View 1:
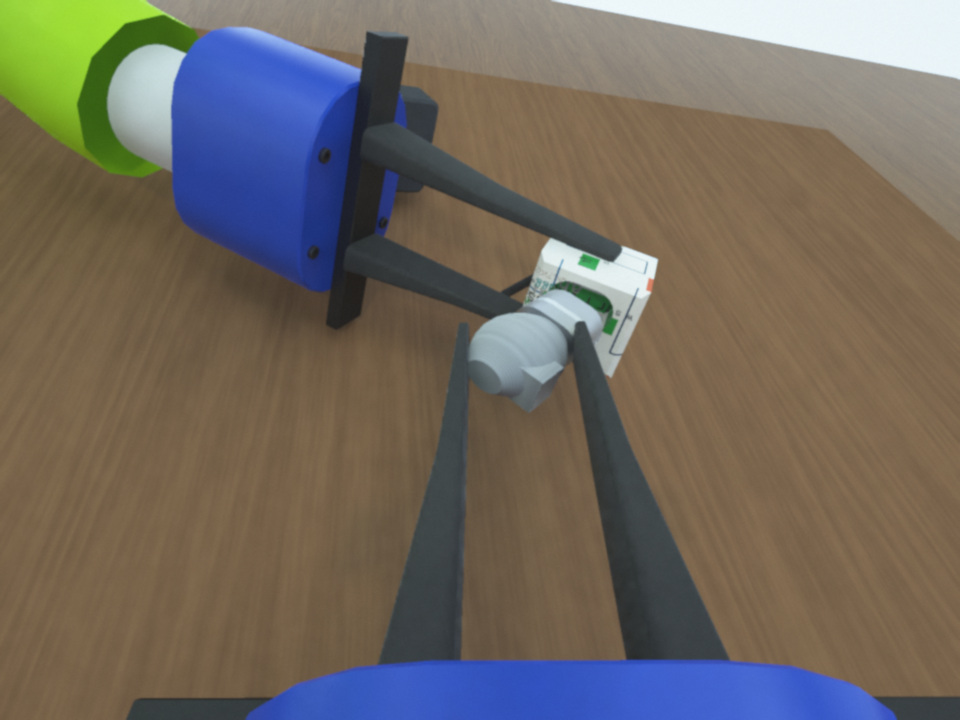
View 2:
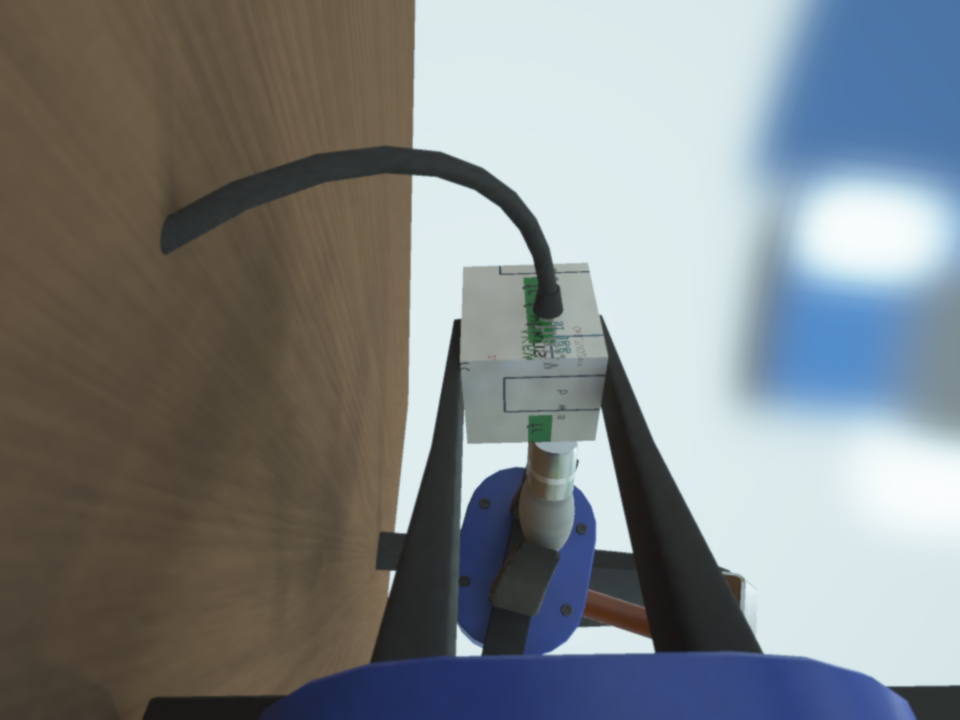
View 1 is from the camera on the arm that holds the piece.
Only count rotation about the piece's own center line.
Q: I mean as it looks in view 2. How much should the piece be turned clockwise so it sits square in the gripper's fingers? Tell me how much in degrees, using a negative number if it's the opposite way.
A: 21
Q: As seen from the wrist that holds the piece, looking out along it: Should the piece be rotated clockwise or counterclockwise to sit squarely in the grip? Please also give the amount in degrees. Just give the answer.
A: counterclockwise, 21 degrees
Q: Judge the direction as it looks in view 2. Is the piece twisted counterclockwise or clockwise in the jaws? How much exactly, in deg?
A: counterclockwise, 21 degrees
